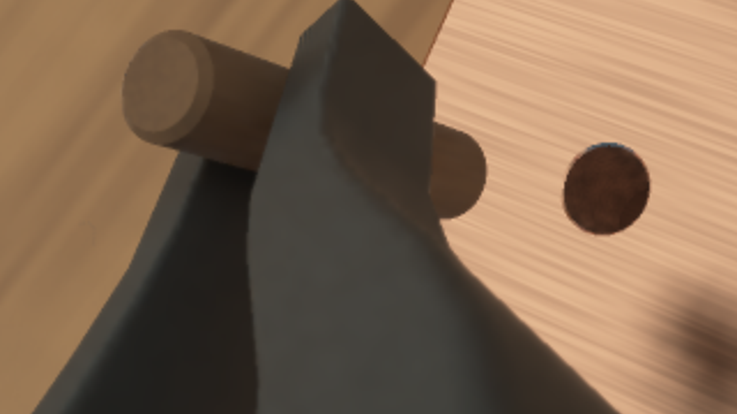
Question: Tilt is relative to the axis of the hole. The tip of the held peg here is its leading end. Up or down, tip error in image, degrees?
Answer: Up 5°
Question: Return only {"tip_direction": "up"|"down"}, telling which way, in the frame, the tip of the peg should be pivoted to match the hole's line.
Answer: {"tip_direction": "down"}
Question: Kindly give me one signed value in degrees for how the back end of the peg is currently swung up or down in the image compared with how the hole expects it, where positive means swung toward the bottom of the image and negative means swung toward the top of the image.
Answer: +5°
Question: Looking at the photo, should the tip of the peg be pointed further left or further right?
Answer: It should be pointed further left.
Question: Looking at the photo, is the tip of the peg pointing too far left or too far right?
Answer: It's pointing too far right.
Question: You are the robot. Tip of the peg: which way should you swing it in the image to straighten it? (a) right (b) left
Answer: b
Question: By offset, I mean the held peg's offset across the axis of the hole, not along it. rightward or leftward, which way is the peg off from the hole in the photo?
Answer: leftward
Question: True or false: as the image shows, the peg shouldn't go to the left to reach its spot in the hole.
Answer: True
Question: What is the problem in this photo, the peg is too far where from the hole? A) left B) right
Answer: A
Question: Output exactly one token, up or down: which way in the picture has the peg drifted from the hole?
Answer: down
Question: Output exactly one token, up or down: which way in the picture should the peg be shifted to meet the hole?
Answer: up
